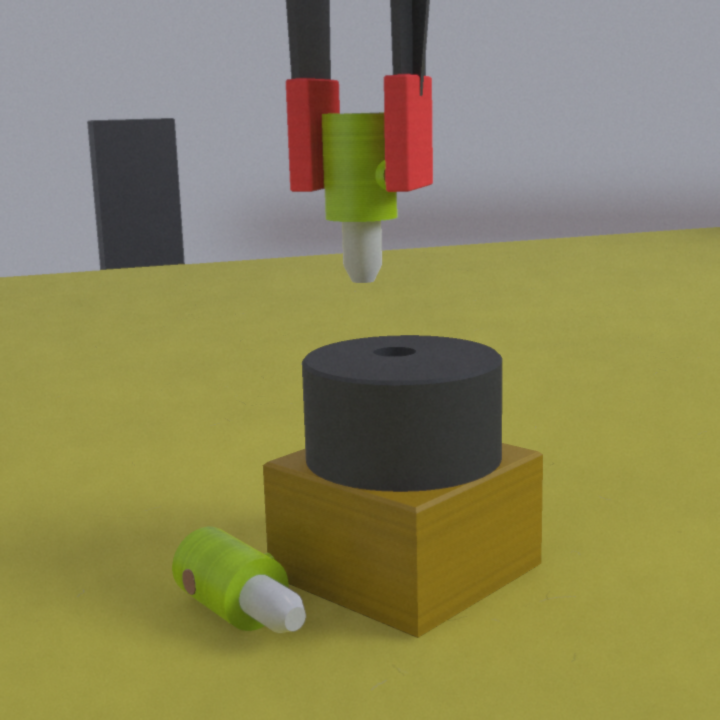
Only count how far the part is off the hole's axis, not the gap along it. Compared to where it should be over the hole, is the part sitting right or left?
left
